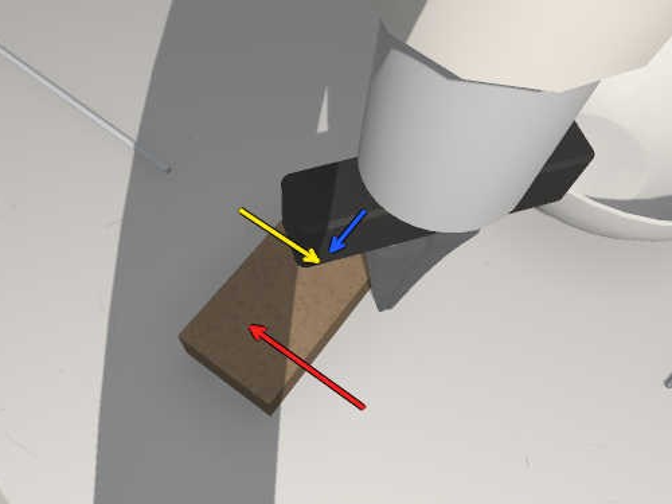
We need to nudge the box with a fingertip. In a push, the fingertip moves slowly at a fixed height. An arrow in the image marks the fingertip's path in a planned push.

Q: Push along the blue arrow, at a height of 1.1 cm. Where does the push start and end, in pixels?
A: From (364, 211) to (332, 250)

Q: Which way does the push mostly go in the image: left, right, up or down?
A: down

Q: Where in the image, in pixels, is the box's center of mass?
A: (290, 298)

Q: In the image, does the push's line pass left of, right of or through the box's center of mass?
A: Through it

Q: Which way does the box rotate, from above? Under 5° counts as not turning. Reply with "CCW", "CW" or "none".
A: none
